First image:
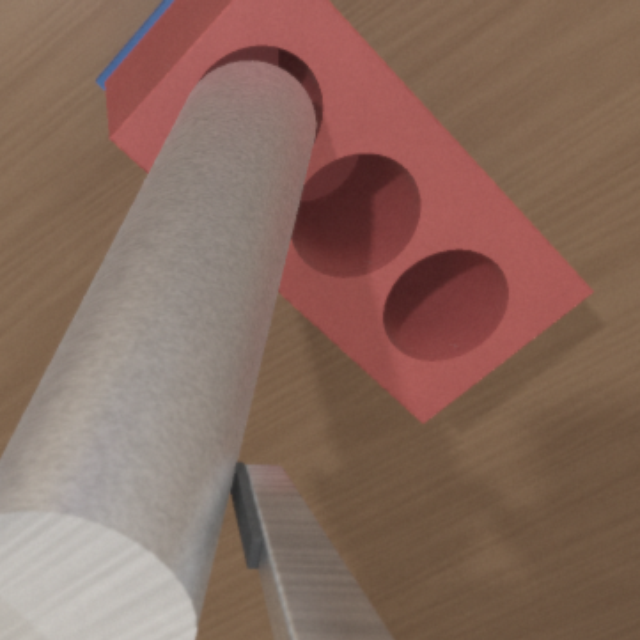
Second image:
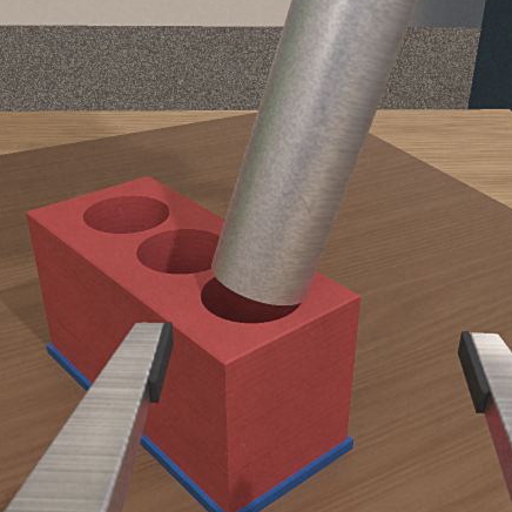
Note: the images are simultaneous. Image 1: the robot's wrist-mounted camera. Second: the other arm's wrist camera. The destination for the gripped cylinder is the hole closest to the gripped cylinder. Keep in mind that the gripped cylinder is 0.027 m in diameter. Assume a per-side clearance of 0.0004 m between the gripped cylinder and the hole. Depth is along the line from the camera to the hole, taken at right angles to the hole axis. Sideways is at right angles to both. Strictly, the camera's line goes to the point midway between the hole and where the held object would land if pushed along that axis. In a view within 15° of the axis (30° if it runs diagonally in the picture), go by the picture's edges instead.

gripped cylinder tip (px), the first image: (246, 129)
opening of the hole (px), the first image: (254, 118)
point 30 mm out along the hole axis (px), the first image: (280, 161)
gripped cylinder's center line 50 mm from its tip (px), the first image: (201, 251)
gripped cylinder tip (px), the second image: (259, 279)
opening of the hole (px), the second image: (251, 294)
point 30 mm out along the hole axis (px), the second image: (251, 192)
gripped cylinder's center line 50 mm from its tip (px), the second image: (321, 97)
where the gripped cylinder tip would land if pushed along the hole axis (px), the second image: (259, 292)
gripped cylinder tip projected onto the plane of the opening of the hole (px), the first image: (243, 123)
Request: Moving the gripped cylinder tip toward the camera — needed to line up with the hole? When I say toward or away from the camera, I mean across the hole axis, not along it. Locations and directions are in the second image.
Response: yes
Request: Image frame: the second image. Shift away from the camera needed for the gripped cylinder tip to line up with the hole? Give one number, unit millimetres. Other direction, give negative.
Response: -0.8
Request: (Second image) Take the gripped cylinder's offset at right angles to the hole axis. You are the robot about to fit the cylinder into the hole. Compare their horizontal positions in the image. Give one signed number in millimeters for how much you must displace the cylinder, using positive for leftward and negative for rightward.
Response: +2.1 mm
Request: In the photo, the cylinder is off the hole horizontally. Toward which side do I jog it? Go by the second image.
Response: The left side
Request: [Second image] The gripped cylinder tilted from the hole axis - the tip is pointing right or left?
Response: left
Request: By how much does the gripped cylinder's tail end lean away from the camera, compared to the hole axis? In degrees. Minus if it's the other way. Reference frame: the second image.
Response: 6
